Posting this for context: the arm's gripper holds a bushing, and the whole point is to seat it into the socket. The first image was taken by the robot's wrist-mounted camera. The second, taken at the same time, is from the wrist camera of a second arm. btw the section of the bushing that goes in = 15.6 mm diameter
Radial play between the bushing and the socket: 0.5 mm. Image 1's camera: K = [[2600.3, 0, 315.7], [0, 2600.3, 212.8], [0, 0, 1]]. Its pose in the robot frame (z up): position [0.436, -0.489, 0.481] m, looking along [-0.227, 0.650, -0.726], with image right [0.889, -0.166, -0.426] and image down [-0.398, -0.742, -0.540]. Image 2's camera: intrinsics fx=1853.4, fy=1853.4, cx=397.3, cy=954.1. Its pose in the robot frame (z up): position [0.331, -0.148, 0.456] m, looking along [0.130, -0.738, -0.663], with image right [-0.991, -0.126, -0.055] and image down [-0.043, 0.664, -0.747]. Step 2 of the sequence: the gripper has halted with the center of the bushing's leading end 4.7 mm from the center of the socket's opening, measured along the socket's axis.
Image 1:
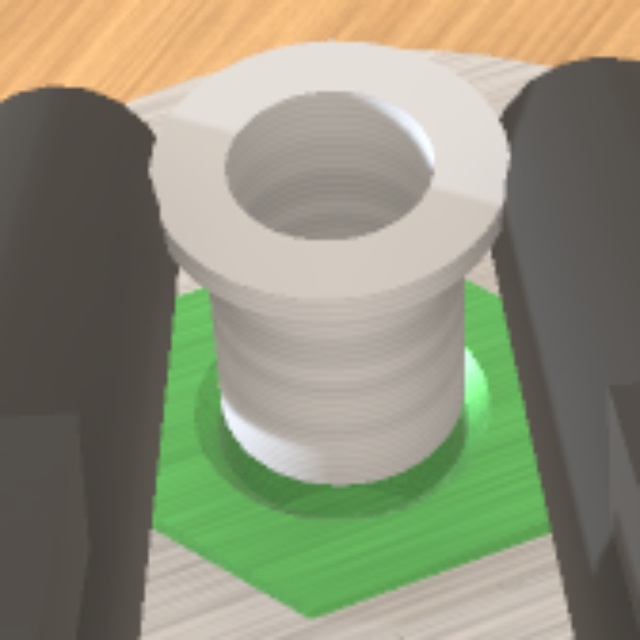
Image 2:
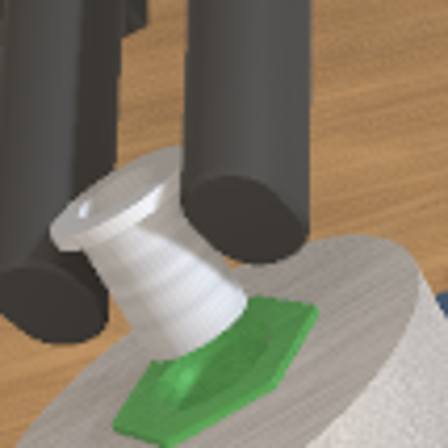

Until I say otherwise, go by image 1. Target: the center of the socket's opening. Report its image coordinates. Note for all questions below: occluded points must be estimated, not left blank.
(342, 406)
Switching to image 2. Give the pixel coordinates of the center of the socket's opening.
(211, 365)
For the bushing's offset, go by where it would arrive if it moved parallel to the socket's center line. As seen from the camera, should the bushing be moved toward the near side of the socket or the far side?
near
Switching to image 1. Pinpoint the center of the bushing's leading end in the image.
(342, 387)
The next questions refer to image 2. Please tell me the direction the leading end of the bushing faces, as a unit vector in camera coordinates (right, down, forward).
[0.45, 0.67, 0.59]
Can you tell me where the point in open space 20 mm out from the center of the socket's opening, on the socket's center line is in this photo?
(131, 240)
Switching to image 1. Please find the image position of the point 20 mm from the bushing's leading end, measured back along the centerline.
(329, 169)
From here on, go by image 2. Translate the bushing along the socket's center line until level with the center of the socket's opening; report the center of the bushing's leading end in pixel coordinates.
(215, 355)
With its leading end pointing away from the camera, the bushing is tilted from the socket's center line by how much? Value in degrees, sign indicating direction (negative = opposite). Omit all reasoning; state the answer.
-3
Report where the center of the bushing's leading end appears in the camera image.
(197, 327)
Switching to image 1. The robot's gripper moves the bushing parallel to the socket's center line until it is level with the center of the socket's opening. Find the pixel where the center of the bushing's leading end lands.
(345, 436)
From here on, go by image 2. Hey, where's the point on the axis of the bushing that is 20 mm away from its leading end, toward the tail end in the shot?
(119, 194)
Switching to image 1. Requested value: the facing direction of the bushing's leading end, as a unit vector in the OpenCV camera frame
[0.04, 0.69, 0.73]
